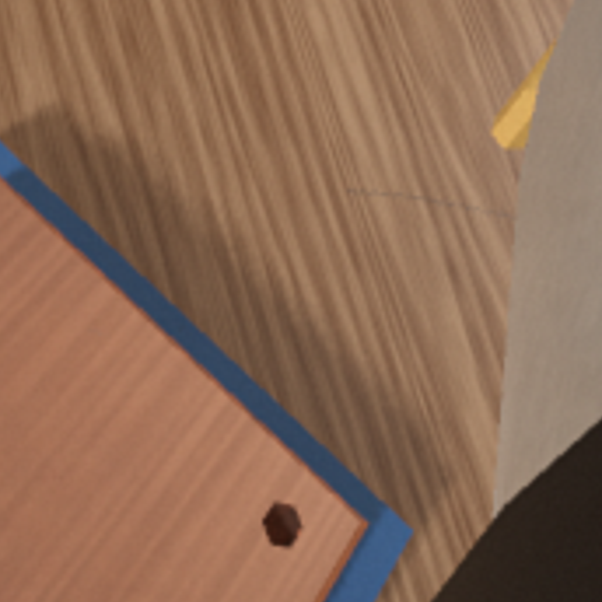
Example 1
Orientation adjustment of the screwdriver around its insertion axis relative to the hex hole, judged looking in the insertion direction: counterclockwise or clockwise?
clockwise
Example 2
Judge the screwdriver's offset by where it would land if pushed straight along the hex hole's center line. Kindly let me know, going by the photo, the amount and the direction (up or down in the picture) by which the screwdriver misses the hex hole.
Up, 17.6 mm
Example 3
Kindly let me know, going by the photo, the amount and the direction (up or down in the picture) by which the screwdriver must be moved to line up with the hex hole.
Down, 17.6 mm
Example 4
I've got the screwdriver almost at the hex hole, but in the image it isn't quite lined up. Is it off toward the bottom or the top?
top
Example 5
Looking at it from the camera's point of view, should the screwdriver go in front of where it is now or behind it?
front
